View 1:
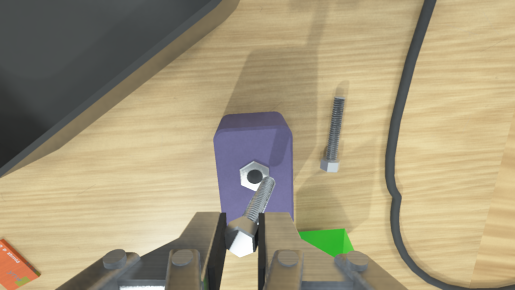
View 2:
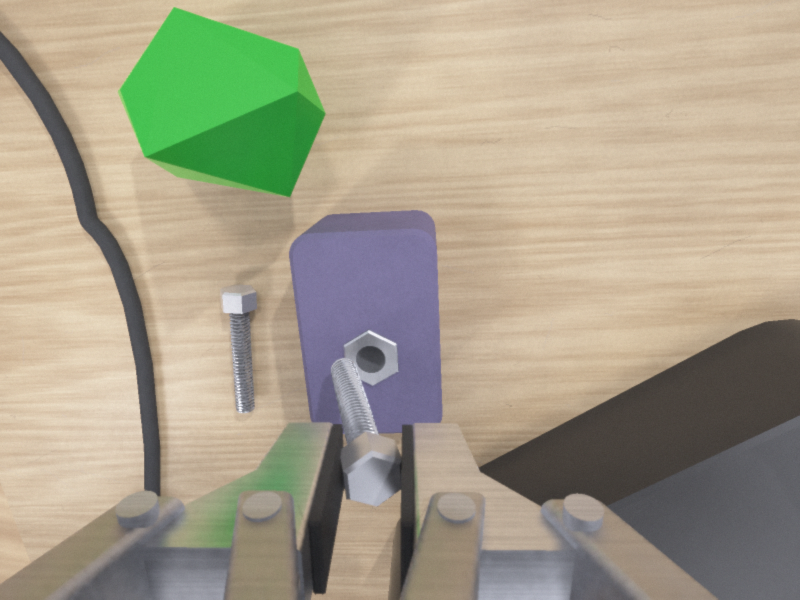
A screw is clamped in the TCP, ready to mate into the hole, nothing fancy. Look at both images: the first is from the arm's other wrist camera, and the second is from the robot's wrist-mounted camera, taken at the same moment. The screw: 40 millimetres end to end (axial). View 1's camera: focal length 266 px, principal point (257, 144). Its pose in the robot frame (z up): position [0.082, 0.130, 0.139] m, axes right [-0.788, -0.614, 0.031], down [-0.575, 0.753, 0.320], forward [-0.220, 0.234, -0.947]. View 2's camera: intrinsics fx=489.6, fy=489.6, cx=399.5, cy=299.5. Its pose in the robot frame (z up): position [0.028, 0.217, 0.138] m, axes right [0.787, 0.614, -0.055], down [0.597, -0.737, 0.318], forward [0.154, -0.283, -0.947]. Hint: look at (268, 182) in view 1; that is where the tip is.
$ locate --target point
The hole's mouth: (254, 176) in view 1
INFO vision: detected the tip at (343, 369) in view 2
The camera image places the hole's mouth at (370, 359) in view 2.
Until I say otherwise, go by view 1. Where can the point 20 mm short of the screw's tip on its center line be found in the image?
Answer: (256, 207)
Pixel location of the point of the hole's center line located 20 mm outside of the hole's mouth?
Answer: (255, 200)
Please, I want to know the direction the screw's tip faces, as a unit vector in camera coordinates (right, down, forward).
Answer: [0.25, -0.31, 0.92]
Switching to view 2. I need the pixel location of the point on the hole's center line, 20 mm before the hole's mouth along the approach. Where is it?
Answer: (359, 402)
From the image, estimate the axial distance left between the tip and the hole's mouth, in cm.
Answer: 0.54
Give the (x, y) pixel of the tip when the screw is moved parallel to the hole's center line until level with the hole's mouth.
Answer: (347, 359)
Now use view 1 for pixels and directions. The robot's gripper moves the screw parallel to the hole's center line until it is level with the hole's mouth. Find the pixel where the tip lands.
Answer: (267, 176)
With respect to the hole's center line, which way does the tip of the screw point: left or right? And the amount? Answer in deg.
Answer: 16° right
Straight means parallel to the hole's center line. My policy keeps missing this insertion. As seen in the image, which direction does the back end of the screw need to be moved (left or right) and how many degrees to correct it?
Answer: Right, 16 degrees
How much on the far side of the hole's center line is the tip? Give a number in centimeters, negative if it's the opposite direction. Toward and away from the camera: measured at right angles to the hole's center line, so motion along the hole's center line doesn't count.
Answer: 0.06
